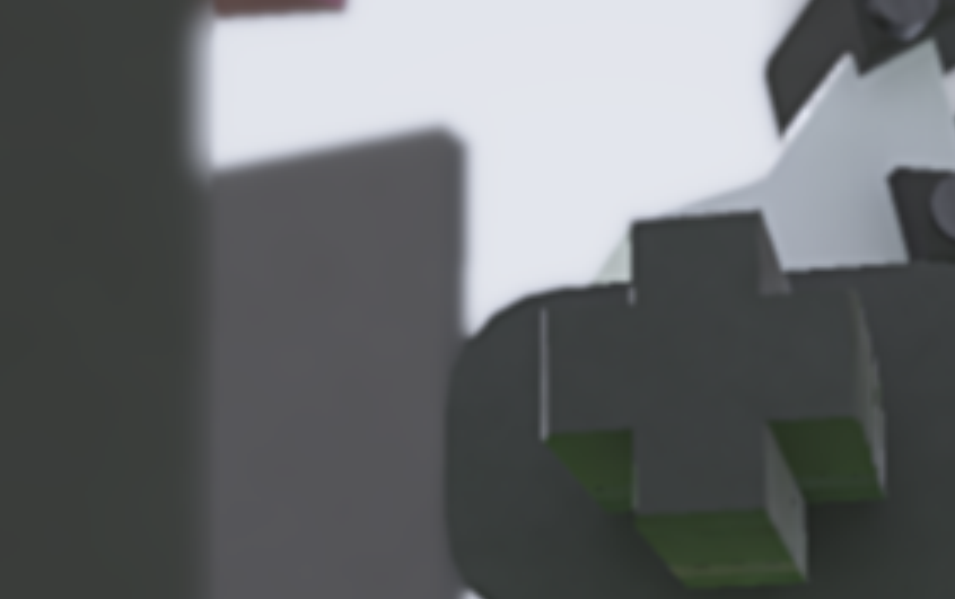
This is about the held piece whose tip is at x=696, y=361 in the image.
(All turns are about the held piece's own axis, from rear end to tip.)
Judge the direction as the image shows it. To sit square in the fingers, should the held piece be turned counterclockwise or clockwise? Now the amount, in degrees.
counterclockwise, 12°
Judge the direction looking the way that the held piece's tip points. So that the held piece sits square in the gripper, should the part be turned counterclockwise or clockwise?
clockwise
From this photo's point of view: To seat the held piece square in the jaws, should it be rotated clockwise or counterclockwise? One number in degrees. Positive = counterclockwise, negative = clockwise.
12
